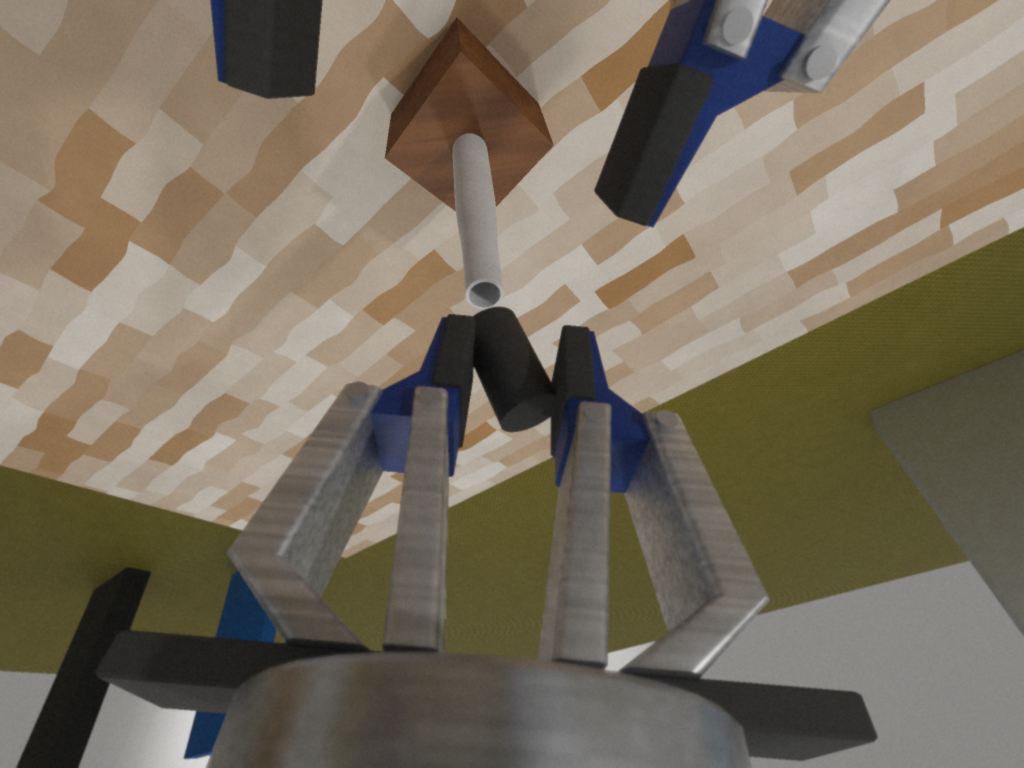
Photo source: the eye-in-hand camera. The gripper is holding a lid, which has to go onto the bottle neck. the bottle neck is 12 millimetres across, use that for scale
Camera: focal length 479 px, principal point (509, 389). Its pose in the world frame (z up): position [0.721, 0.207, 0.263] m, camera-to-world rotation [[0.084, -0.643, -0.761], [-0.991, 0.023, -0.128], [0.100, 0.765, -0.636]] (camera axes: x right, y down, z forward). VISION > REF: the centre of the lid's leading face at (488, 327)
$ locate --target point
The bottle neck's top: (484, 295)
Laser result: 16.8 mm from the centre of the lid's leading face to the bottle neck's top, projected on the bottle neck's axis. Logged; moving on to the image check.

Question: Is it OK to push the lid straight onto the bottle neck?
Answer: No. Tilt the lid's tail end 16° left and 10° toward the camera, pivoting on its leading end. Shift the lid 2 mm away from the camera. Then guide it straight on.

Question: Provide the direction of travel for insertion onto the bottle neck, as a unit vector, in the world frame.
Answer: [0.00, 0.00, -1.00]

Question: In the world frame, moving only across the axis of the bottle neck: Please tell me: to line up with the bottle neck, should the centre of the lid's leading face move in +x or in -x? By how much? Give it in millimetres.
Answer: -x, 2 mm

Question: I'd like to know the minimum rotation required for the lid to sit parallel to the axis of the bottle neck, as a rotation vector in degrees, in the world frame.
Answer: [-18, 7, 0]

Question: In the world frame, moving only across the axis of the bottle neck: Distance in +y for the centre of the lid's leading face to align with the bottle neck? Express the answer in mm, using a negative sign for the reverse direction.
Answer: 0
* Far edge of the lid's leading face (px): (488, 344)
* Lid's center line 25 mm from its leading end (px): (523, 398)
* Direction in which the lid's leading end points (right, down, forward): [-0.38, -0.80, 0.47]
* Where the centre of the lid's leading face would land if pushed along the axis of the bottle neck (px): (484, 289)
